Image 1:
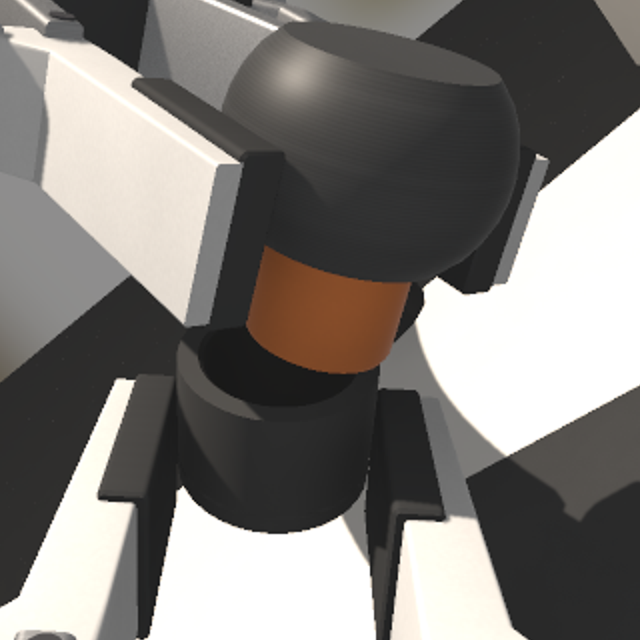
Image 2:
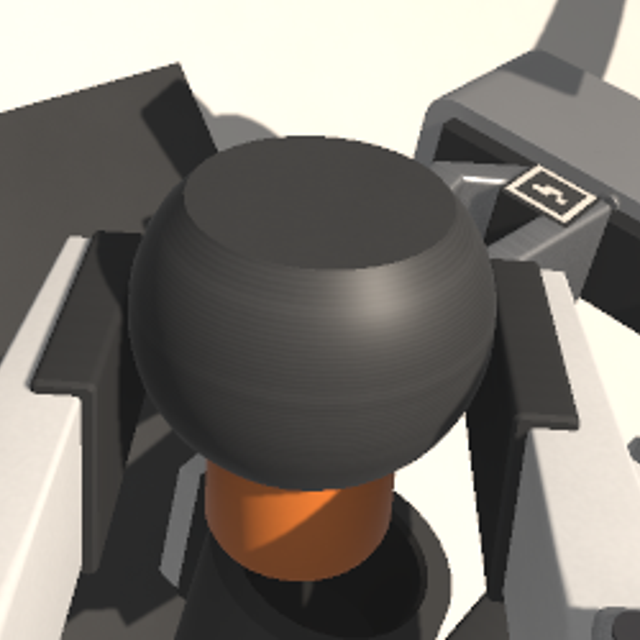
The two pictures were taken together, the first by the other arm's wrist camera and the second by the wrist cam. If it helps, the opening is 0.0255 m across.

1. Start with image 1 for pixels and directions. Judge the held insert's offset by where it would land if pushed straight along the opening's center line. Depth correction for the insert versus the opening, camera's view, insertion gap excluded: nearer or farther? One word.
nearer
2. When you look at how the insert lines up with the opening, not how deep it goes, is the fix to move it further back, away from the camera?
No
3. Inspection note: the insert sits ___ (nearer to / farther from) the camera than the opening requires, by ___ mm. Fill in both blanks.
Farther from, 1.9 mm
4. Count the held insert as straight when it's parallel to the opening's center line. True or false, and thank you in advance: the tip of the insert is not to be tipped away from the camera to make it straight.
False
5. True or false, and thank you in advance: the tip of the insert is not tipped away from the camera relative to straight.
True
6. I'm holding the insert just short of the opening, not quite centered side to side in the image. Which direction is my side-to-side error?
Rightward.
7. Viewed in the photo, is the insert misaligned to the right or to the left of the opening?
Right
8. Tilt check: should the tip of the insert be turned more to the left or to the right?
right
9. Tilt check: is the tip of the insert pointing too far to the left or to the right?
left
